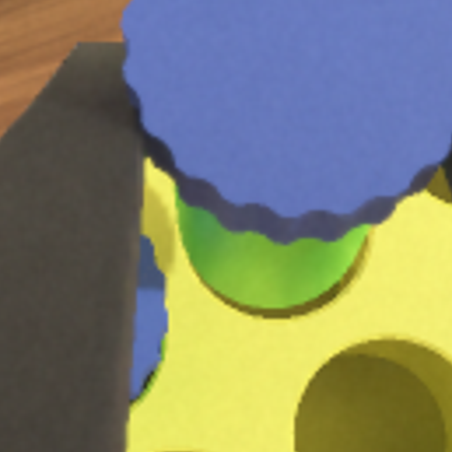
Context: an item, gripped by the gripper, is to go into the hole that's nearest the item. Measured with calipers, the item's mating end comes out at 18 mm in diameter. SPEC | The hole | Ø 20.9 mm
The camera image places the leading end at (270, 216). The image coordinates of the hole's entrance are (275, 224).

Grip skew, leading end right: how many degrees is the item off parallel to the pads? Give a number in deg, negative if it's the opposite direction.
+1
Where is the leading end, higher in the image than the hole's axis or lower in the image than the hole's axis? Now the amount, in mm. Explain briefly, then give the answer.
Leading end at (270, 216), hole at (275, 224)
Gap along the axis ≈ 25.8 mm
Pushed straight in, it lands at (258, 247)
Its miss has a component of 22.8 px down in the image
Scale that way ≈ 9.01 px/mm
Offset = 22.8 / 9.01 = 2.5 mm
So: lower, 2.5 mm
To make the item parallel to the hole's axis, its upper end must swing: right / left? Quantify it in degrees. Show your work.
Leading end at (270, 216)
50 mm back along its center line: (291, 103)
If it were straight, that would be at (305, 124)
The difference has a component of 13.5 px left
At about 14.09 px/mm, that's 13.5 / 14.09 = 1.0 mm
Its upper end leans asin(1.0 / 50) = 1° that way, so its leading end points right
So: right, 1°
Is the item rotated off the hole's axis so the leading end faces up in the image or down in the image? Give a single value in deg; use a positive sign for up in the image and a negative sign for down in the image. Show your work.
Leading end at (270, 216)
50 mm back along its center line: (291, 103)
If it were straight, that would be at (305, 124)
The difference has a component of 21.2 px up in the image
At about 13.86 px/mm, that's 21.2 / 13.86 = 1.5 mm
Its upper end leans asin(1.5 / 50) = 2° that way, so its leading end points down in the image
So: -2
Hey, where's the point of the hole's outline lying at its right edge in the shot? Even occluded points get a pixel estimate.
(369, 224)
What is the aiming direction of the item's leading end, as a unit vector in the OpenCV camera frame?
[0.02, 0.23, 0.97]
